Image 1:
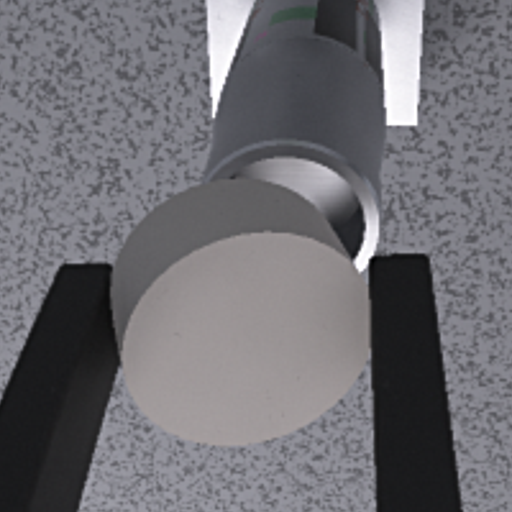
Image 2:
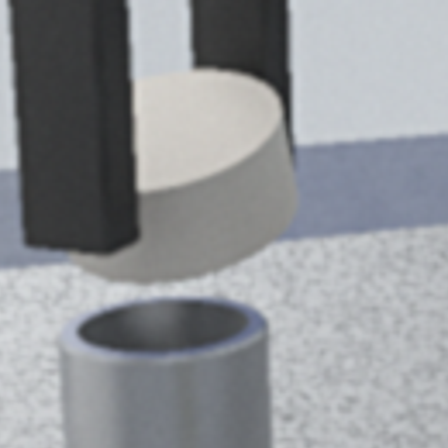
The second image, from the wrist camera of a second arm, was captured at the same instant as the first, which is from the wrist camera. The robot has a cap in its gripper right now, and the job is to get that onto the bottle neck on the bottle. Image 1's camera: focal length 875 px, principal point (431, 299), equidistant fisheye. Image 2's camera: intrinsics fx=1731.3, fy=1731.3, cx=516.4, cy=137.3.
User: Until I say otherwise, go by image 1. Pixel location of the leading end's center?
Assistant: (227, 285)
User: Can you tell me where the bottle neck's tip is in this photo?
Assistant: (287, 227)
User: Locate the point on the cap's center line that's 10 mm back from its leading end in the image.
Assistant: (241, 321)
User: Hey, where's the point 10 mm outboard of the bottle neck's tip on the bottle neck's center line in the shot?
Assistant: (283, 260)
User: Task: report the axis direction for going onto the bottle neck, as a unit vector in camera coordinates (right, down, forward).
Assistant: [-0.07, -0.59, 0.80]
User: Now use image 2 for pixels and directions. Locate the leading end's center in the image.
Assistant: (182, 218)
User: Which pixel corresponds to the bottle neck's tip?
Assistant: (164, 325)
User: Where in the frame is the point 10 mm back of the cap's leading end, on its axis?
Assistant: (169, 165)
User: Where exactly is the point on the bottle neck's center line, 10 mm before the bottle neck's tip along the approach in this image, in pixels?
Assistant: (161, 263)
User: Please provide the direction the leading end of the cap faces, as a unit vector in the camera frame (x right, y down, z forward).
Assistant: [0.10, 0.86, 0.50]
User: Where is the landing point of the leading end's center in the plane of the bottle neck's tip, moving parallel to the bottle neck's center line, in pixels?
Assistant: (186, 308)
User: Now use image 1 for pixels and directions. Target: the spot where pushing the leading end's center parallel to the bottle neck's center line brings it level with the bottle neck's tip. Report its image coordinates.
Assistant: (237, 234)
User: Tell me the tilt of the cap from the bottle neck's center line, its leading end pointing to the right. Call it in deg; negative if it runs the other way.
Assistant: -18.2
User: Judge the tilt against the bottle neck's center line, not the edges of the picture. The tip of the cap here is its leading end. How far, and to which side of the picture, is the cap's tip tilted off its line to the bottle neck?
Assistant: 18.2° to the left
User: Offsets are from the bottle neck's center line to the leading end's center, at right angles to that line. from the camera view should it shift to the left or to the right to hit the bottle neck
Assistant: to the right
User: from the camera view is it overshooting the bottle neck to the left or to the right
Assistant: to the left
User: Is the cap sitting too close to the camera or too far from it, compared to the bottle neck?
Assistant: Too far
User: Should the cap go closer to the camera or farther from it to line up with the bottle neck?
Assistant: Closer
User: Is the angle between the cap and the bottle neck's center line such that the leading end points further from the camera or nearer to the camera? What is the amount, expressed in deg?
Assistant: 5.0° further
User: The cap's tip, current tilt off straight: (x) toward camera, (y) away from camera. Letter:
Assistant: y
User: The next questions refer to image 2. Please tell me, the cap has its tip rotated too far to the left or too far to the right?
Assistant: Too far to the right.
